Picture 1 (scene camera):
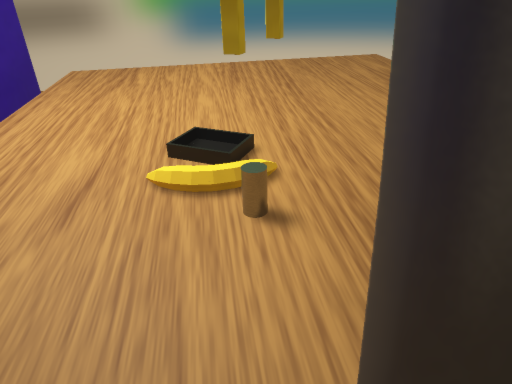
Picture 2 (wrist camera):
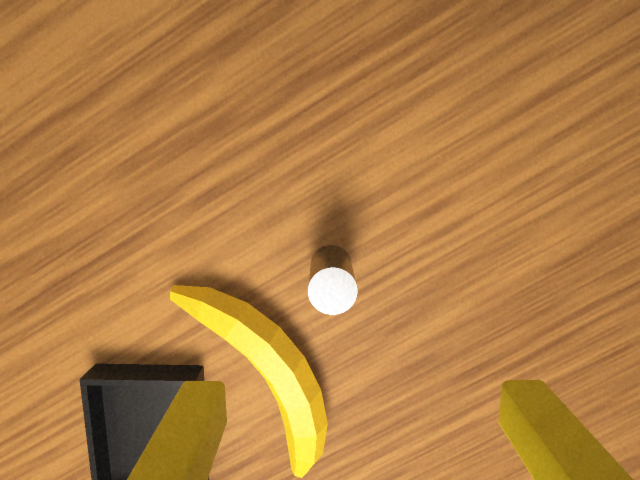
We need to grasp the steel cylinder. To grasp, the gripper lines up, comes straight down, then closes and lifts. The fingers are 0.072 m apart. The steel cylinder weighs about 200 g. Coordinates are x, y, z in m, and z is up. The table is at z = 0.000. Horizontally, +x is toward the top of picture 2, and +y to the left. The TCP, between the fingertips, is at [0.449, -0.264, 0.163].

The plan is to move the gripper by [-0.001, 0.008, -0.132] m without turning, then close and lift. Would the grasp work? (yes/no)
yes
